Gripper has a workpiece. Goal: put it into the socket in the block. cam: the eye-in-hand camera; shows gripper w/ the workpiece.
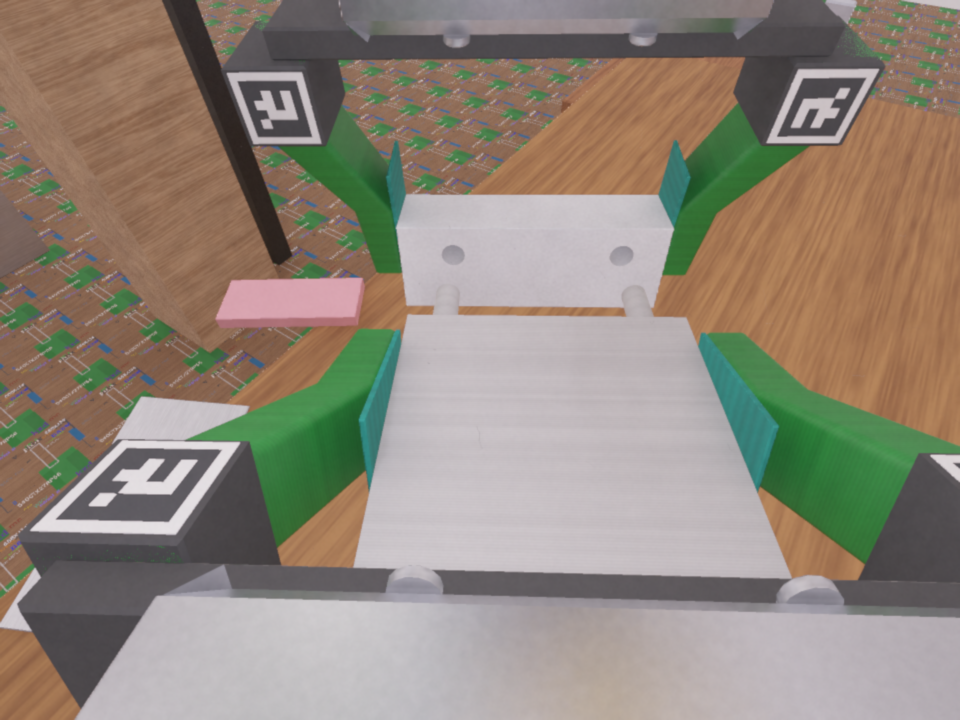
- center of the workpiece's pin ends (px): (540, 292)
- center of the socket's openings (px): (537, 255)
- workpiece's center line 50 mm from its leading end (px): (554, 464)
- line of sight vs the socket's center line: 31.8 degrees
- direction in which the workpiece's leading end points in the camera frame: [0.03, -0.68, 0.73]
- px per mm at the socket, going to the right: 3.8
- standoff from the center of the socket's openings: 16.5 mm
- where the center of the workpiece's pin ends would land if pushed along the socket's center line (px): (537, 255)
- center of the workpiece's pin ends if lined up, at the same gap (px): (540, 292)
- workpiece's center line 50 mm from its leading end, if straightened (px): (554, 464)

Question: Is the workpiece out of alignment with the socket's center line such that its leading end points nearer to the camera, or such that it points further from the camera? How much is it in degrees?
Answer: 0.0 degrees

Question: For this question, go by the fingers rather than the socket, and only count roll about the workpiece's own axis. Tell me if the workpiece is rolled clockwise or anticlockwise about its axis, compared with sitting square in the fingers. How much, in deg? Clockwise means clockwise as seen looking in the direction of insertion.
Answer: 0.0 degrees

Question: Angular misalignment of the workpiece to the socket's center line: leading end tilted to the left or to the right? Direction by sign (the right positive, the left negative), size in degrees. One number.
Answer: 0.0
